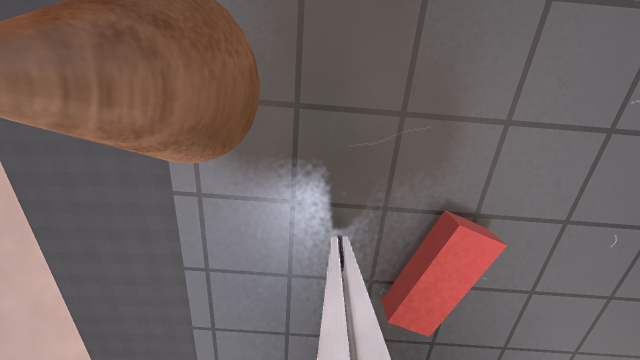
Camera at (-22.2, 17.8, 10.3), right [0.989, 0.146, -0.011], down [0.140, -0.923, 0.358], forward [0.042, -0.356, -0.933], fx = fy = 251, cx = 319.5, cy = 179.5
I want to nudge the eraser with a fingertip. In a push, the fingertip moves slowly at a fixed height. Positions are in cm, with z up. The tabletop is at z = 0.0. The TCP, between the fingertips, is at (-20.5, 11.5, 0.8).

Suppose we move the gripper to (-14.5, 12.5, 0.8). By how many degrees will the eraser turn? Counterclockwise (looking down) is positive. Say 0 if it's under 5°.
-30

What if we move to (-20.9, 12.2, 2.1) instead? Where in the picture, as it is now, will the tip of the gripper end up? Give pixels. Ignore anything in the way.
(334, 244)

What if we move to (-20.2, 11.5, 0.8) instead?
(347, 241)

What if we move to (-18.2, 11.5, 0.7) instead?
(389, 246)

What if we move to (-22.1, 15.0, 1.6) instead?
(313, 167)

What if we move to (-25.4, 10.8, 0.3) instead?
(231, 234)
